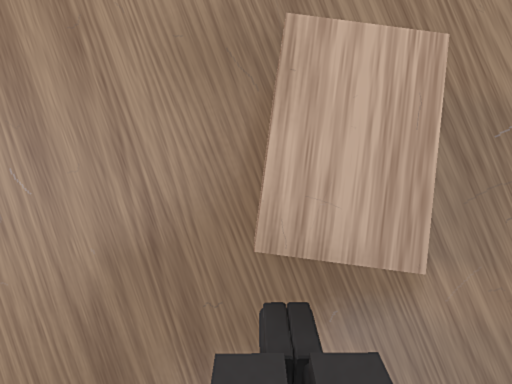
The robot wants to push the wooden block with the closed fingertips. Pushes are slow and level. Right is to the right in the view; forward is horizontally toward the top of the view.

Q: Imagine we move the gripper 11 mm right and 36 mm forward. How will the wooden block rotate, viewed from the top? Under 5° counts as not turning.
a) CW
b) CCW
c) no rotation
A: c

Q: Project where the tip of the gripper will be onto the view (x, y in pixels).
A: [318, 214]

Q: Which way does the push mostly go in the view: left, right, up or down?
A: up

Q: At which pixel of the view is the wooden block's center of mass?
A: [332, 155]
